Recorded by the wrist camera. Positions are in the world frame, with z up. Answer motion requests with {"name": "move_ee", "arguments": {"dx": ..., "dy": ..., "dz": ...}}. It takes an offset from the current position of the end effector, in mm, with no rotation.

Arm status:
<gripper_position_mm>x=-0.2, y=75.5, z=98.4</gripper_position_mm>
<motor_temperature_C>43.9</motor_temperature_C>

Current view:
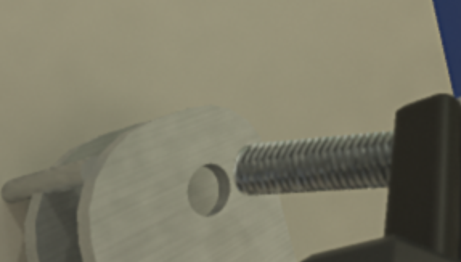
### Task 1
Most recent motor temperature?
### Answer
43.9 C
